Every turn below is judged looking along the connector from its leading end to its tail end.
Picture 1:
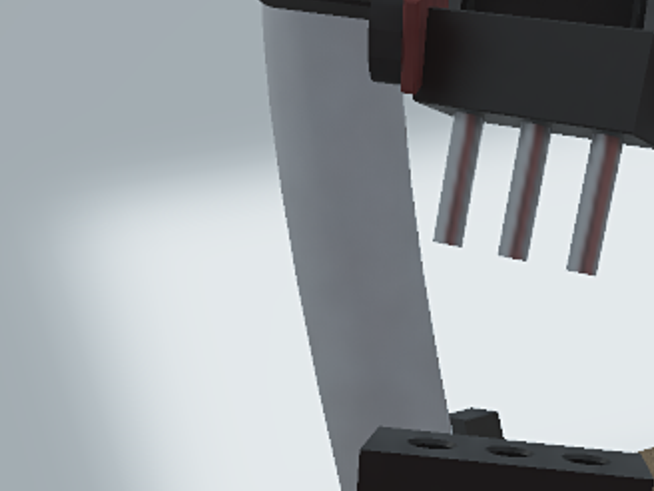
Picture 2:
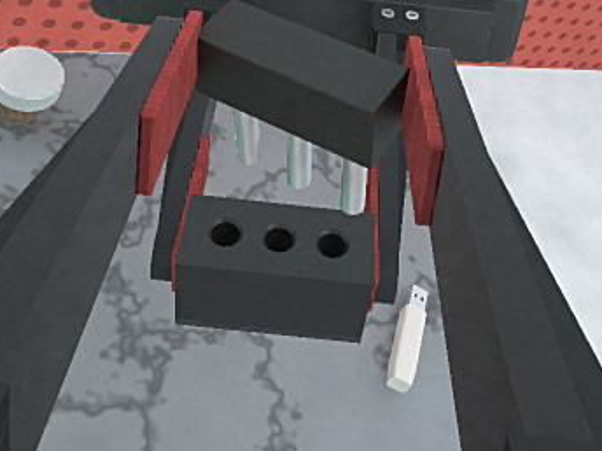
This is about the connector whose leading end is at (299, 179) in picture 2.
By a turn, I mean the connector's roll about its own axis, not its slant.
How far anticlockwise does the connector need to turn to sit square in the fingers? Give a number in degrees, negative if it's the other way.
-27
